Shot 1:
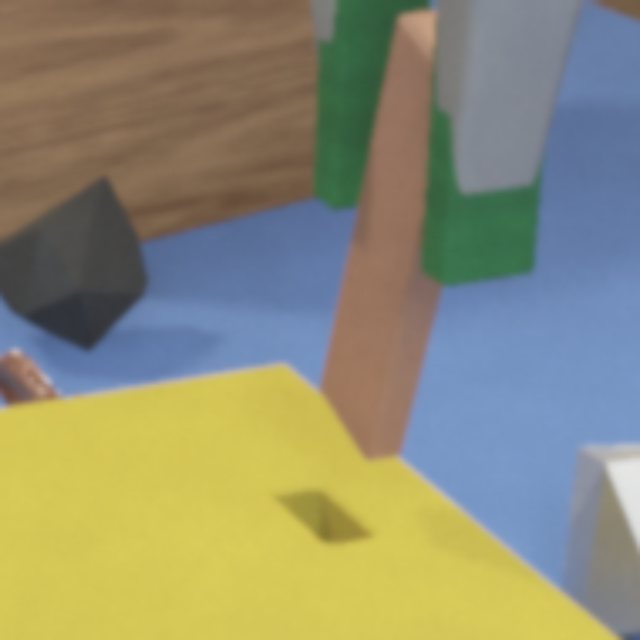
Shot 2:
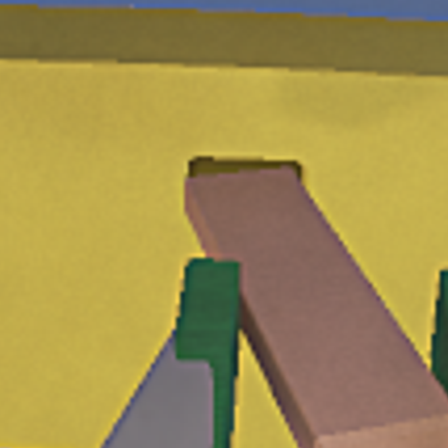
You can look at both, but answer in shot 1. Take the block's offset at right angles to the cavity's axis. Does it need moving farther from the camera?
No.

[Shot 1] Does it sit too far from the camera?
Yes.

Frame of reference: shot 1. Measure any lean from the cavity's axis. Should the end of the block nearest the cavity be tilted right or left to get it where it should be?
right

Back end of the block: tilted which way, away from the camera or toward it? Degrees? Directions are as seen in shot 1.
Toward the camera, 15.8°

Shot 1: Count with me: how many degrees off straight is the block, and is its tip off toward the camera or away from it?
15.8 degrees, away from the camera.

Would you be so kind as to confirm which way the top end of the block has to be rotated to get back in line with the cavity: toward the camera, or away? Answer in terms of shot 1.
Away

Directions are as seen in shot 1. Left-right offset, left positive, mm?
-4.1 mm

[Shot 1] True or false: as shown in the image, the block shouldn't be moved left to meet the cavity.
False
